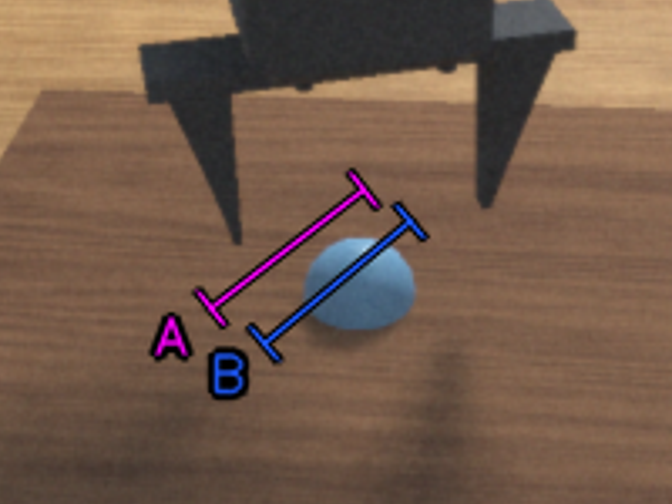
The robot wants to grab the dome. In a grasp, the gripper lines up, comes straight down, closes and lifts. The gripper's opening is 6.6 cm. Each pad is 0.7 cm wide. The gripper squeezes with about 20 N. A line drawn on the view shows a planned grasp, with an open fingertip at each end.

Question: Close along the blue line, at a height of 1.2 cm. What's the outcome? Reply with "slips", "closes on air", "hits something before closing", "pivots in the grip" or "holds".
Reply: slips
